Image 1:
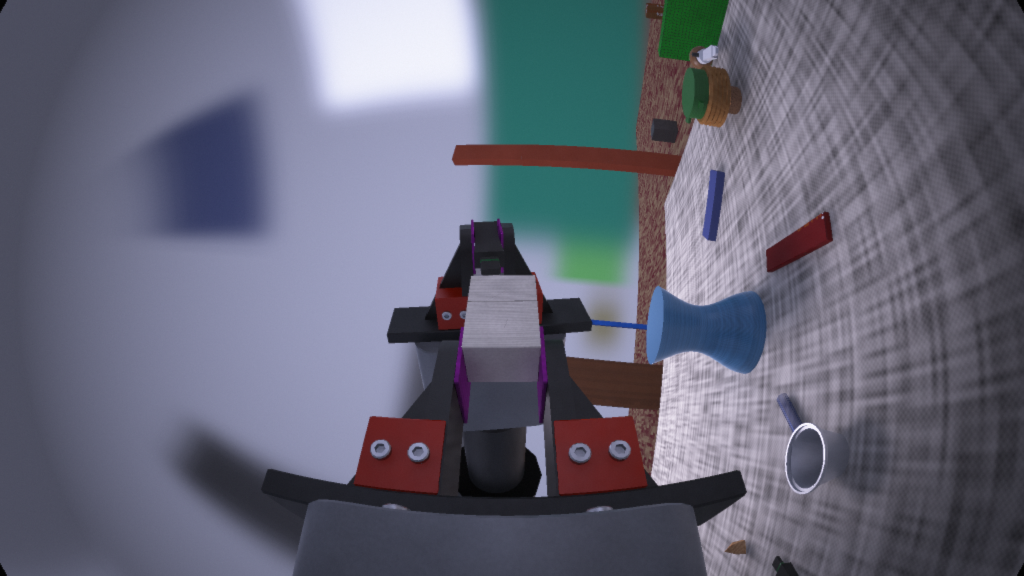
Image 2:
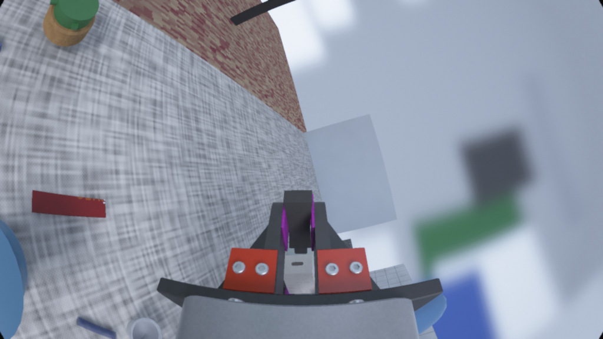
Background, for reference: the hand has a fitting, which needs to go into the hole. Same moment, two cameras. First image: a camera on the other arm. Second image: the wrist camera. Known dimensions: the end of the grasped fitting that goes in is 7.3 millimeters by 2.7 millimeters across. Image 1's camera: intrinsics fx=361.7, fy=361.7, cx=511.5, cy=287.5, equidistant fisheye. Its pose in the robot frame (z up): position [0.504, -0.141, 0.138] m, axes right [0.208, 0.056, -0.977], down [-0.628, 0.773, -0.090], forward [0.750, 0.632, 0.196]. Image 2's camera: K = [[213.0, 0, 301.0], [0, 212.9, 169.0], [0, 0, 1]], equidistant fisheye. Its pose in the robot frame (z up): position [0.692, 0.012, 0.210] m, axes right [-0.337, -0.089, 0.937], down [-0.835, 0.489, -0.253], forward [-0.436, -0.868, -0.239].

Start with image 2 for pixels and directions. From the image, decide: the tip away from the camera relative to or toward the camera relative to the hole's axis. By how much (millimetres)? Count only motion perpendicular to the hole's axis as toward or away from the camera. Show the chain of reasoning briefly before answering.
Tip at (300, 252), hole at (297, 263)
Gap along the axis ≈ 17.5 mm
Pushed straight in, it lands at (304, 269)
Its miss has a component of 6.8 px toward the camera
Scale that way ≈ 1.24 px/mm
Offset = 6.8 / 1.24 = 5.5 mm
So: toward, 5.5 mm
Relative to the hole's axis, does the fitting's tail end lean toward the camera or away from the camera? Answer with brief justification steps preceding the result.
If it were straight, the fitting would be seen about 40° from end-on
It's seen about 29° from end-on
Its tail end leans 40 - 29 = 11° toward the camera, so its tip points away from the camera
So: toward
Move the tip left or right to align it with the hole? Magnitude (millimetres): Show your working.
Tip at (300, 252), hole at (297, 263)
Gap along the axis ≈ 17.5 mm
Pushed straight in, it lands at (304, 269)
Its miss has a component of 5.9 px right
Scale that way ≈ 1.58 px/mm
Offset = 5.9 / 1.58 = 3.7 mm
So: left, 3.7 mm
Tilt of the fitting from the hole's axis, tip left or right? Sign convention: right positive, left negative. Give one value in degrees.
-4
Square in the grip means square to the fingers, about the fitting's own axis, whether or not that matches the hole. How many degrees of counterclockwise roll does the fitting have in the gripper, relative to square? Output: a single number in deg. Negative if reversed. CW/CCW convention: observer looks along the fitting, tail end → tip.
0
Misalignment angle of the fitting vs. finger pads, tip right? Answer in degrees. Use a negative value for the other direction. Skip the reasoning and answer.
0
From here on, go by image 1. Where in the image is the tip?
(491, 272)
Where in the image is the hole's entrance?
(503, 294)
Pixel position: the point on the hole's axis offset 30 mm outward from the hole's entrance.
(504, 242)
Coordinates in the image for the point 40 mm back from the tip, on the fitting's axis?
(485, 233)
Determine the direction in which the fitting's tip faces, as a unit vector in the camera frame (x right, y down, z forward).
[0.11, 0.49, -0.87]
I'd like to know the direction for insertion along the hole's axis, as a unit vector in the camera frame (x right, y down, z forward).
[0.00, 0.63, -0.77]
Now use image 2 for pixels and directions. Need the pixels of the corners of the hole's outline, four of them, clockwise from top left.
(291, 262), (303, 261), (303, 265), (291, 265)
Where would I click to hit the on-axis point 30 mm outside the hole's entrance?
(289, 232)
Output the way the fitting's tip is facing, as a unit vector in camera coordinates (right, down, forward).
[0.02, 0.78, 0.63]
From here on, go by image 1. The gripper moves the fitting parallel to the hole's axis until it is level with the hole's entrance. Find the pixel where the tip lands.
(488, 304)
